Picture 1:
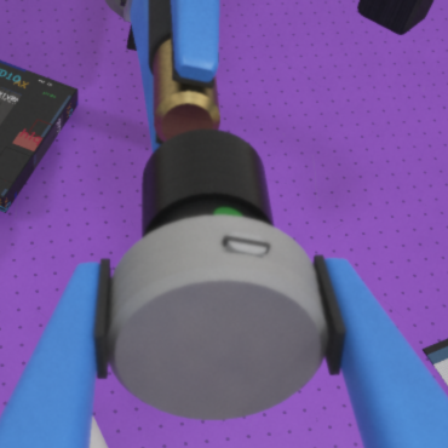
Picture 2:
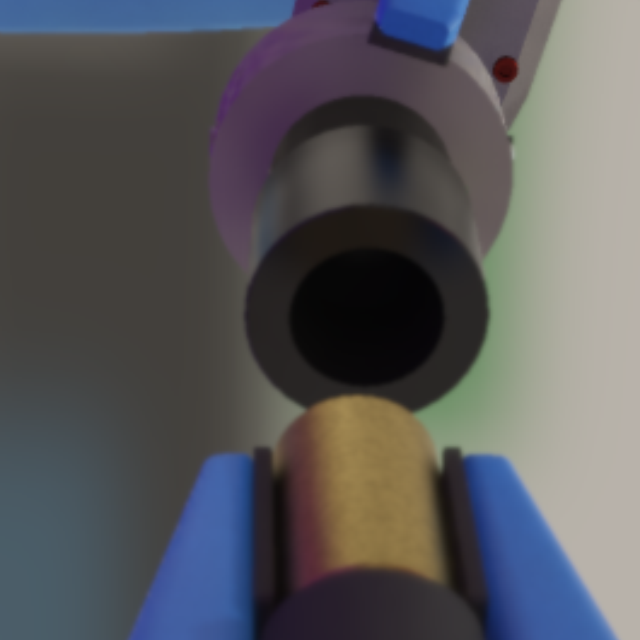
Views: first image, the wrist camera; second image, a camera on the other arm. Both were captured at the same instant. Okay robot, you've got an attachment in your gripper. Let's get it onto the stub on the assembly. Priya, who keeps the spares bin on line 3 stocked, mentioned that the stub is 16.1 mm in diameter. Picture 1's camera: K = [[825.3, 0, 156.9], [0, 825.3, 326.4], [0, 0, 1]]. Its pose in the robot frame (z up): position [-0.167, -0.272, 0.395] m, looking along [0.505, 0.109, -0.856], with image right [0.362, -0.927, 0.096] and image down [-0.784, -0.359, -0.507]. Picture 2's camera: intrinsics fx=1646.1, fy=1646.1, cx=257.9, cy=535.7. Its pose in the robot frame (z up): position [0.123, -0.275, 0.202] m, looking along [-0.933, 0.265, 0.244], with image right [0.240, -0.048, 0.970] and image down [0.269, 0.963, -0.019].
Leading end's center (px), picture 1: (203,181)
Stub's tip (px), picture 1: (187,125)
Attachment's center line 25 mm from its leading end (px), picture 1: (209,256)
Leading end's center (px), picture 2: (366,319)
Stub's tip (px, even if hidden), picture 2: (353,457)
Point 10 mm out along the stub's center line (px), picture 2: (349,405)
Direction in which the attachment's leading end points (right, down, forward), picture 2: [-0.03, 0.57, -0.82]
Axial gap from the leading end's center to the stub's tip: 24 mm
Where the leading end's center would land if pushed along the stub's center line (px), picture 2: (380,438)
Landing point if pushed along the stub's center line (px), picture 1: (199,118)
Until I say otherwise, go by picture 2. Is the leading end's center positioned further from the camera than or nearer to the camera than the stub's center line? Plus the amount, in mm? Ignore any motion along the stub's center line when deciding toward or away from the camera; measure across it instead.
2 mm nearer
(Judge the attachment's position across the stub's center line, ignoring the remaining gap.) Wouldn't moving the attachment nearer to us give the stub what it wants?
No
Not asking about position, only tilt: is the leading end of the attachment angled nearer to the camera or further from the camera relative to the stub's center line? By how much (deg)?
1° nearer
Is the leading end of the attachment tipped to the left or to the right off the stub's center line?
Left
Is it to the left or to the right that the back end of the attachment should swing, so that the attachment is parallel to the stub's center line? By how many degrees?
2° left
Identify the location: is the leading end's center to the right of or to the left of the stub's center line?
Right
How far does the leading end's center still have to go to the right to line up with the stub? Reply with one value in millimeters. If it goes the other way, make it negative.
-3
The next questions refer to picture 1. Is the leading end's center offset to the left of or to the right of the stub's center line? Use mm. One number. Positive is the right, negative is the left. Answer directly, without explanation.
+3
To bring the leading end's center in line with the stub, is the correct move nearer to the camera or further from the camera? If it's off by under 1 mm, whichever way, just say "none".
Further
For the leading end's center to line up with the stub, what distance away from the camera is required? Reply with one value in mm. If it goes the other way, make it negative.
+2
